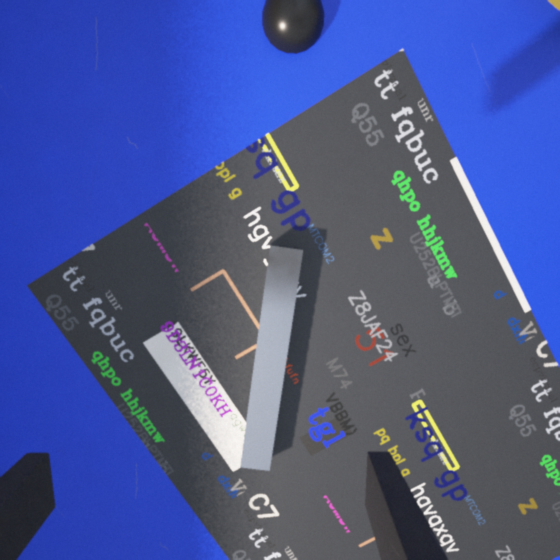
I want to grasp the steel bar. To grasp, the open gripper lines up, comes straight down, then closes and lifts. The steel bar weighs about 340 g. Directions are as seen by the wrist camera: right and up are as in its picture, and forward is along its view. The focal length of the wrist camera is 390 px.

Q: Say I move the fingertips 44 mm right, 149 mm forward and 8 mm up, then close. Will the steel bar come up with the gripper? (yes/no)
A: yes
